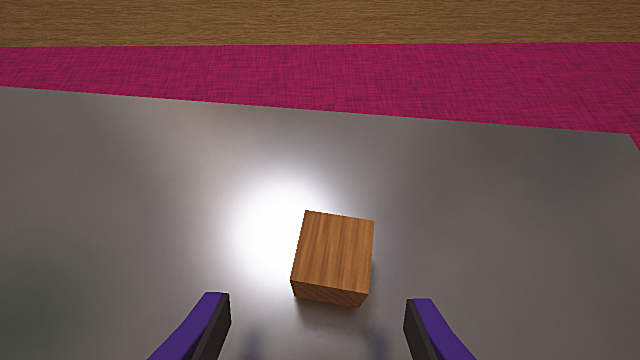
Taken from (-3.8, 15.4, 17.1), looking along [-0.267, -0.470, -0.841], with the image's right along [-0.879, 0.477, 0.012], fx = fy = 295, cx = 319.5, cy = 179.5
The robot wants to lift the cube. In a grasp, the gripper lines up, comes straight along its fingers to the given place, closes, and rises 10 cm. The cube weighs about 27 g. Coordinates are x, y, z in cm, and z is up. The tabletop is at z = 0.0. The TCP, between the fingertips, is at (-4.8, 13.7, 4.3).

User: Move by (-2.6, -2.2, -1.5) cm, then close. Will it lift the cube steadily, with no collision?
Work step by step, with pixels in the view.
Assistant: Open fingertips: (271, 245) and (410, 249)
Their height above the table: 2.8 cm
Way in: clear.
The fingers overlap it by 2.1 cm from their tips.
Width at the pads: 3.7 cm
Once gripped, the pads press on it head-on.
Weight: about 27 g
Center of mass: (332, 260)
The pads can hold that.
Answer: Yes
